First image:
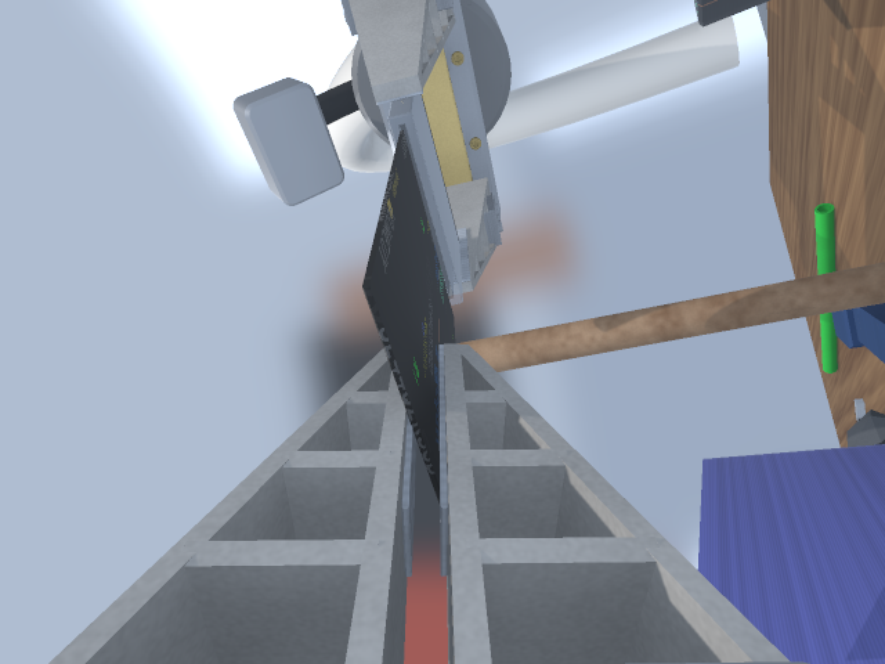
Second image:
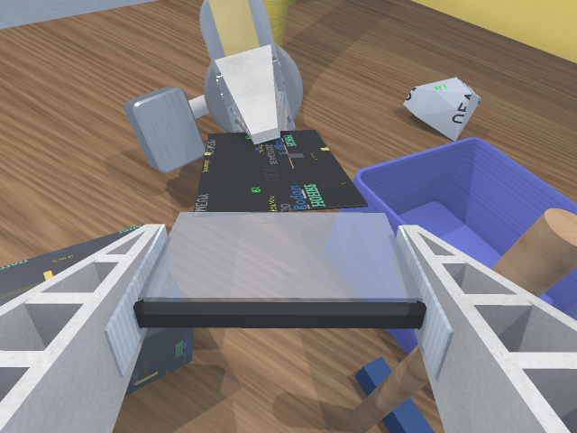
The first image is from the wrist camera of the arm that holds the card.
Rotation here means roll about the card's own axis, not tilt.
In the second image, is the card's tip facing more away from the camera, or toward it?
toward
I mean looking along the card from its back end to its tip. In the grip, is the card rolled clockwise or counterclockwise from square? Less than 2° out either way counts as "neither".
counterclockwise
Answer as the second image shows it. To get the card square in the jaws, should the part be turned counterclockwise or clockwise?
counterclockwise
